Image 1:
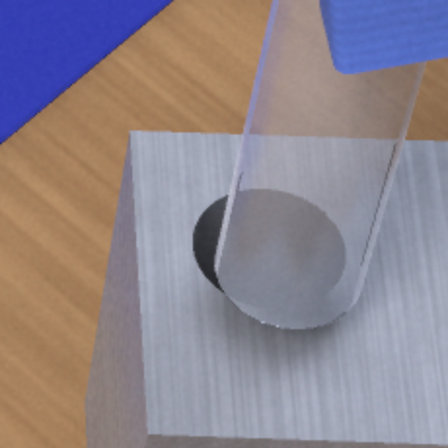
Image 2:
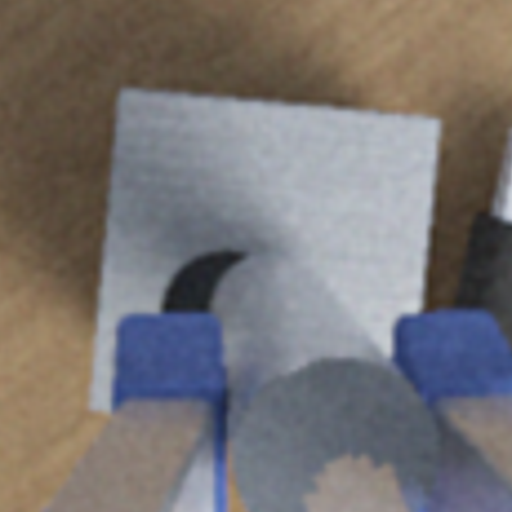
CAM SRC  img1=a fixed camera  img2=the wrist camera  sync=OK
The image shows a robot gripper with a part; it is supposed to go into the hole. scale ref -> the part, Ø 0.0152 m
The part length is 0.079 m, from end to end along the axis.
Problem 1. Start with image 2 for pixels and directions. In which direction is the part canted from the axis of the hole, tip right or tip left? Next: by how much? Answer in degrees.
right, 0.7°
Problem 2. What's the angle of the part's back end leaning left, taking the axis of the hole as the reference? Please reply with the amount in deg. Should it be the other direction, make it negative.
0.7
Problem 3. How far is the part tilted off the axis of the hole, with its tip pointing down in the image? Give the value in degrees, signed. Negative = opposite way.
0.7
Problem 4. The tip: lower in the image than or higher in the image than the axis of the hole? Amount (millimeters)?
higher, 1 mm
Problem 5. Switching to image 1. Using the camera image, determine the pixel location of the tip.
[287, 276]
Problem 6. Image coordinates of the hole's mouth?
[269, 248]
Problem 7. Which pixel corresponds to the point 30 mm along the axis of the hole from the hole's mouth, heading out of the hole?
[313, 58]
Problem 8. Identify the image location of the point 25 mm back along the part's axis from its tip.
[327, 116]
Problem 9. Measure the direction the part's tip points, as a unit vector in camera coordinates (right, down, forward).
[-0.02, 0.65, 0.76]
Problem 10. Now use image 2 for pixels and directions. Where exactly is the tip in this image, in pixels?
[272, 312]
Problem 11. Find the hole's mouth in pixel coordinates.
[224, 313]
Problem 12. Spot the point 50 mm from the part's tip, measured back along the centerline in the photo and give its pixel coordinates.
[305, 386]
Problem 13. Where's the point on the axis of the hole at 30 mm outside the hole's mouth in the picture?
[236, 356]
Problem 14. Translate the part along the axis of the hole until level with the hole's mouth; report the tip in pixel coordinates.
[271, 309]
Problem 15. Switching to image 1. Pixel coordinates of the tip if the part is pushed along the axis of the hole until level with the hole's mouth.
[283, 291]
